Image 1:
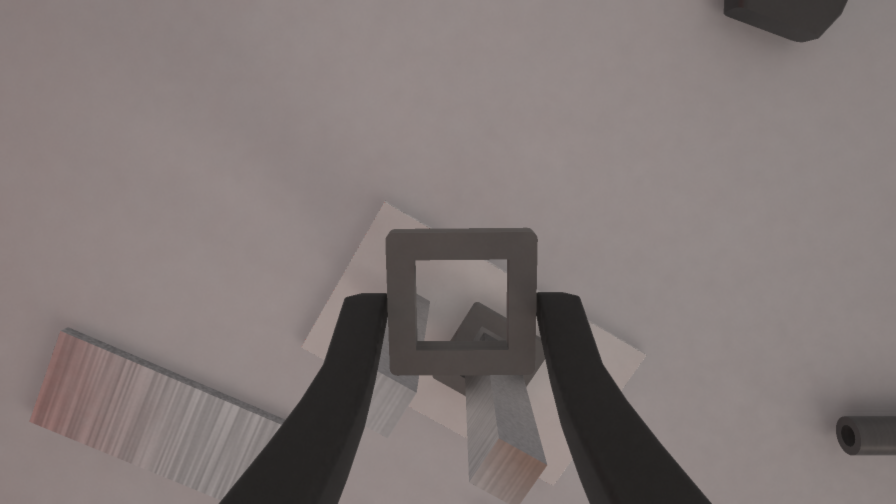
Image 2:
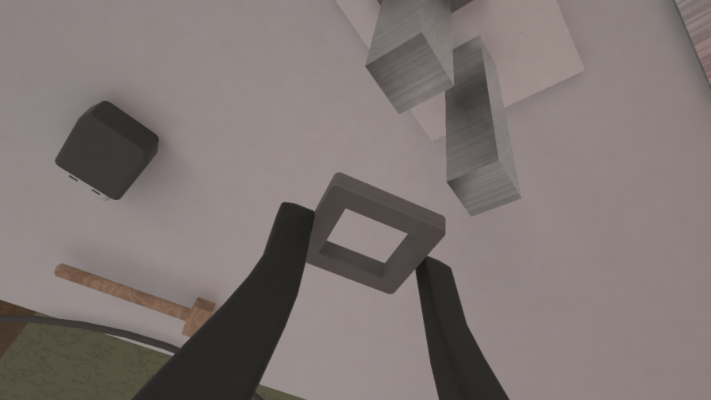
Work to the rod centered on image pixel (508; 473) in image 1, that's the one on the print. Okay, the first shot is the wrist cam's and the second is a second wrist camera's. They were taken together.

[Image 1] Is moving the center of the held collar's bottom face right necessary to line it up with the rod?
yes

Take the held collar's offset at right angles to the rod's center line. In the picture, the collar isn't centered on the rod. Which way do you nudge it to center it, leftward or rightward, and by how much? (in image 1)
Rightward, 4.4 mm

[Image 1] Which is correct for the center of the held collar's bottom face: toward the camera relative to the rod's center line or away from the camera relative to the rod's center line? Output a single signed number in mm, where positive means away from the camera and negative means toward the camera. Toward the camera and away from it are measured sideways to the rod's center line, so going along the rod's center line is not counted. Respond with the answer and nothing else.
-33.9

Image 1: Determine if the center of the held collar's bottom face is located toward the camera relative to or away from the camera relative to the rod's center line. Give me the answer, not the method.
toward

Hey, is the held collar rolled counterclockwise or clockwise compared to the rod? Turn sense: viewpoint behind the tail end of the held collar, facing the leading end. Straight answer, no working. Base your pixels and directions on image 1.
counterclockwise

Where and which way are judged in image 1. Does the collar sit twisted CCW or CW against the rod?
It sits twisted 31° CCW.

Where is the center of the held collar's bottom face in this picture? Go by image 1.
[461, 298]

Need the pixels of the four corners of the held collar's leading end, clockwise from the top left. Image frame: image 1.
[388, 228], [534, 227], [531, 364], [392, 365]

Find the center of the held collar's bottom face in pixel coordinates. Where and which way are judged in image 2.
[368, 230]

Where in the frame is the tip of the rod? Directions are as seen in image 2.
[409, 76]

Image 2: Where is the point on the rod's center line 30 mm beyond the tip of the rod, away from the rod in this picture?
[395, 205]

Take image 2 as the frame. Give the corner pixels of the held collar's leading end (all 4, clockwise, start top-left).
[336, 169], [447, 216], [393, 280], [297, 243]

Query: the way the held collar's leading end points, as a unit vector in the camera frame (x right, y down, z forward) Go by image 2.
[0.14, -0.67, 0.73]

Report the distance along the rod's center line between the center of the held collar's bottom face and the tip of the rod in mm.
1.9 mm

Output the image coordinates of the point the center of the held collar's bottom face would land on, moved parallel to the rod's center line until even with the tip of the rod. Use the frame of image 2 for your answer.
[369, 223]

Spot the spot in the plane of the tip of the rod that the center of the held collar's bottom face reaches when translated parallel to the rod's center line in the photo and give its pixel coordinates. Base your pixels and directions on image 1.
[461, 294]
